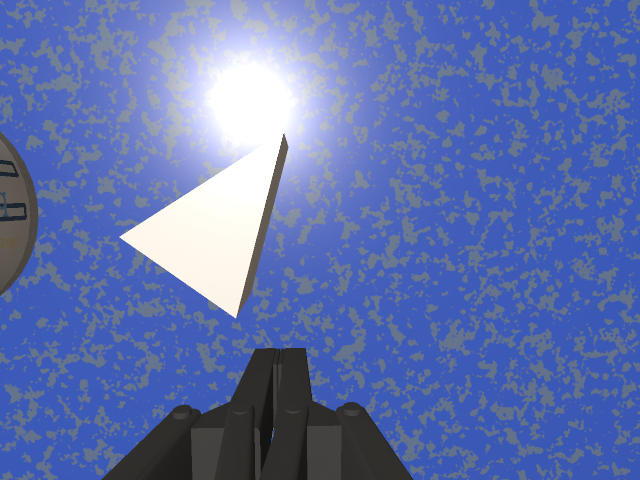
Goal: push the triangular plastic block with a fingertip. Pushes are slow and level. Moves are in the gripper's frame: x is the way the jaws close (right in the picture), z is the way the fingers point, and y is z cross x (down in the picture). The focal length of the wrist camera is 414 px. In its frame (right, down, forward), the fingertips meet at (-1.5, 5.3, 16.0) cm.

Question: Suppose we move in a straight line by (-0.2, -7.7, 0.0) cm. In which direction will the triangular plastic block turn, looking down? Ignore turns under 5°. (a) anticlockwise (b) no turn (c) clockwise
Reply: a
